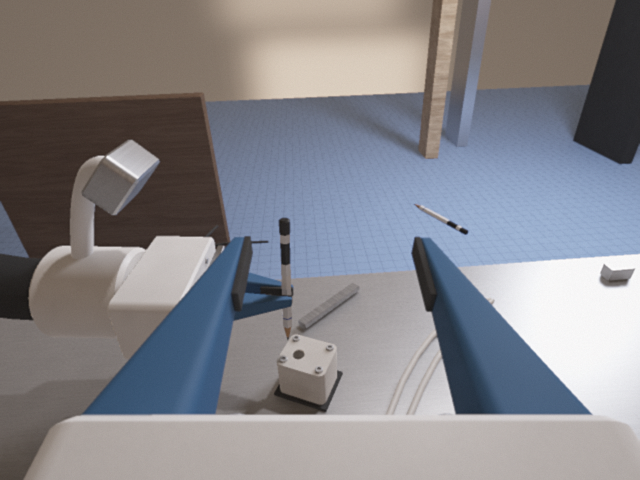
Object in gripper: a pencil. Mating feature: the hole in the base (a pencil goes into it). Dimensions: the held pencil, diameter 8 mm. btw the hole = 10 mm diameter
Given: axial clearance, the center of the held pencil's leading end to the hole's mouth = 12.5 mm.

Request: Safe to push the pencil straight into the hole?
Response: Not yet. Tilt the pencil's rear end 3.3° left and 2.6° towards the camera, pivoting on its lower end. Move the pencil 7.3 mm right and 5.0 mm towards the camera. Then guide it straight in.
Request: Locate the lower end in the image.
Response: (287, 340)
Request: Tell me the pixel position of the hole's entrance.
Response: (298, 354)
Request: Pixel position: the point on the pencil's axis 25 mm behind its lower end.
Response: (287, 316)
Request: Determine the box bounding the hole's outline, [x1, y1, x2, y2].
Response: [292, 349, 304, 359]
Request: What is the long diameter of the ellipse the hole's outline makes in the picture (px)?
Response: 12
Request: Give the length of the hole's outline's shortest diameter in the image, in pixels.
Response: 9
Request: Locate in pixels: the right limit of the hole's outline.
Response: (304, 353)
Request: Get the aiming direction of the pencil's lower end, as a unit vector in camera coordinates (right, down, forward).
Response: [-0.02, 0.88, 0.48]
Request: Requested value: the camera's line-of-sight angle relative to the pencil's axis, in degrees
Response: 47.4
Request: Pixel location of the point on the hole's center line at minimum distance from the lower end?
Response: (297, 343)
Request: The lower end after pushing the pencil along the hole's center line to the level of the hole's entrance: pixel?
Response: (289, 350)
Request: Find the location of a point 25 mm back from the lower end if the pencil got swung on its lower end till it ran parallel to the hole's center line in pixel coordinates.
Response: (285, 317)
